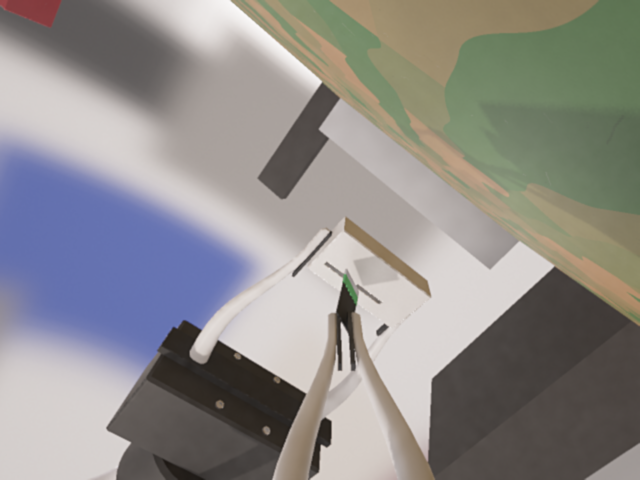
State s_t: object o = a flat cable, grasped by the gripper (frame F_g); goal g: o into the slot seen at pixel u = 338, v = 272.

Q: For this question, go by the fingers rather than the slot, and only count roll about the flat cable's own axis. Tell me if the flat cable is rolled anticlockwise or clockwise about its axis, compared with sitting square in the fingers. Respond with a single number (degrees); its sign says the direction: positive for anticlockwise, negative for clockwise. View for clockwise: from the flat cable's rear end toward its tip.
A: 24

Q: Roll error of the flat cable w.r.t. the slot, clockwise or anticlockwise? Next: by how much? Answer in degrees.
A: 28 degrees clockwise

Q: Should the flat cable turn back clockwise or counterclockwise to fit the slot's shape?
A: counterclockwise

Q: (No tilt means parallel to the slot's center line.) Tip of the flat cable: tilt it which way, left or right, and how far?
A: 5° to the left

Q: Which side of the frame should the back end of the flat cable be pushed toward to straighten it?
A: Right

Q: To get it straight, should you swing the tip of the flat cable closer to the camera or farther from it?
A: farther

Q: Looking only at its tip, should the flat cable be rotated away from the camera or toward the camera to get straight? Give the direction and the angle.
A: Away from the camera, 7°

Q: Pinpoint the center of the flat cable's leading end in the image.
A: (352, 280)

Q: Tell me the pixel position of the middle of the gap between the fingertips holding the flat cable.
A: (343, 315)

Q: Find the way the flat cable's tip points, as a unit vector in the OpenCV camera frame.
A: [0.19, -0.58, 0.79]

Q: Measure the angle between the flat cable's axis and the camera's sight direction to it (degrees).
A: 42

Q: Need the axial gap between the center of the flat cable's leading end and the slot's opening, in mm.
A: 5

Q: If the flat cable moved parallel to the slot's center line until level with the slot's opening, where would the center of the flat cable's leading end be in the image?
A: (352, 275)
